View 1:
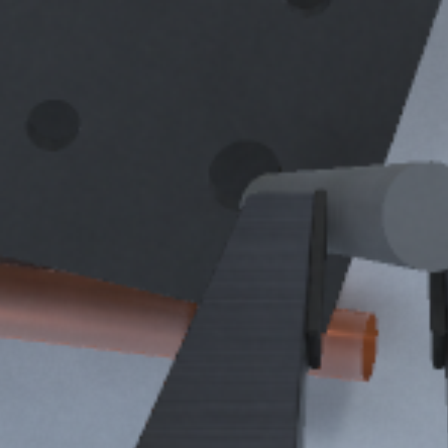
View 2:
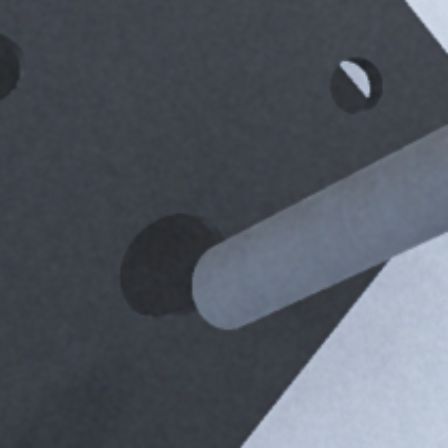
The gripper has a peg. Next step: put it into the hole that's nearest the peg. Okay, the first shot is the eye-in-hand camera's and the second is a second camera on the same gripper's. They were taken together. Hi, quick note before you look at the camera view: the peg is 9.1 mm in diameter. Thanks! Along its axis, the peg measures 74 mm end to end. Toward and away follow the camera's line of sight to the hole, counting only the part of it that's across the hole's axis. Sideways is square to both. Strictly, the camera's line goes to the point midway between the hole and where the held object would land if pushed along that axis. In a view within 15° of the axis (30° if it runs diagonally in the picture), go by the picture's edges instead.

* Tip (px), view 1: (270, 206)
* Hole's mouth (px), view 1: (244, 176)
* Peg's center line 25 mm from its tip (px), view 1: (308, 208)
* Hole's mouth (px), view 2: (175, 265)
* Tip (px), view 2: (229, 285)
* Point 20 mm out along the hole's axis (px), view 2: (231, 277)
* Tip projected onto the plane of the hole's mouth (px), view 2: (202, 278)
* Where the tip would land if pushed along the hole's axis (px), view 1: (267, 176)
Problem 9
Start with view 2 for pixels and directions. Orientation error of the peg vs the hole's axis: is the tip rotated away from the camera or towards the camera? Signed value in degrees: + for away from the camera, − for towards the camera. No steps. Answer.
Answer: -14
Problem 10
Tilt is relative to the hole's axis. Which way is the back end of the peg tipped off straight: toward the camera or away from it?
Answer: The back end is tipped away from the camera.
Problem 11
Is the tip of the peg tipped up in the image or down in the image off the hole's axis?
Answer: Down
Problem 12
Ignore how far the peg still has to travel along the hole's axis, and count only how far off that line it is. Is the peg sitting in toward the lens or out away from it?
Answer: out
